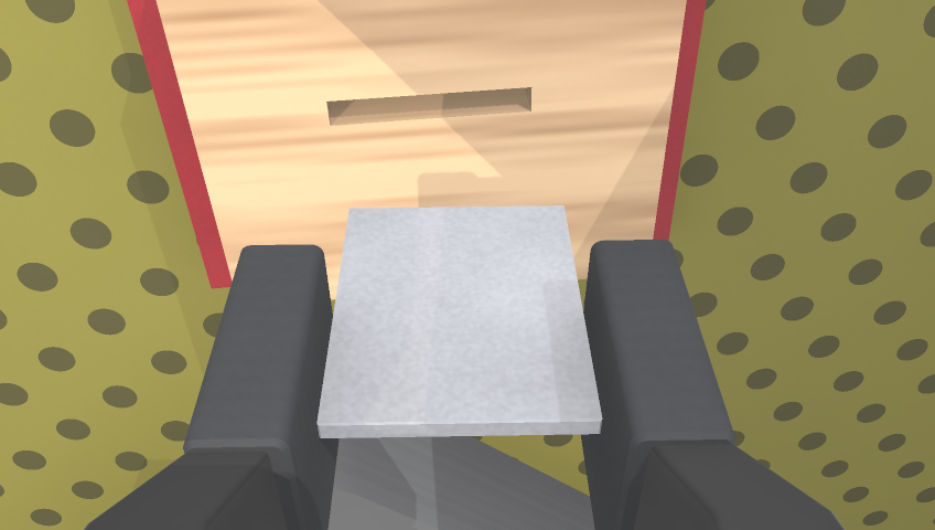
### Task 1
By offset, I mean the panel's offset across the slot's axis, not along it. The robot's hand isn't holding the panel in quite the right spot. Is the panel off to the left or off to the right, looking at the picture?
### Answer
It's off to the right.

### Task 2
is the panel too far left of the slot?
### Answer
no

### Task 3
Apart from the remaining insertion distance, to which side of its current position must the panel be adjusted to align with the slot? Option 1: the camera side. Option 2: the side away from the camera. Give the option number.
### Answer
1

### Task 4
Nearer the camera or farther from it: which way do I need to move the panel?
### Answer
Nearer the camera.

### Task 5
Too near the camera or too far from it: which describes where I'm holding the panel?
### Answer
Too far from it.

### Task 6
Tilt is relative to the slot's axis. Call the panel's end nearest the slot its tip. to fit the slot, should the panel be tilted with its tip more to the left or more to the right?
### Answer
left
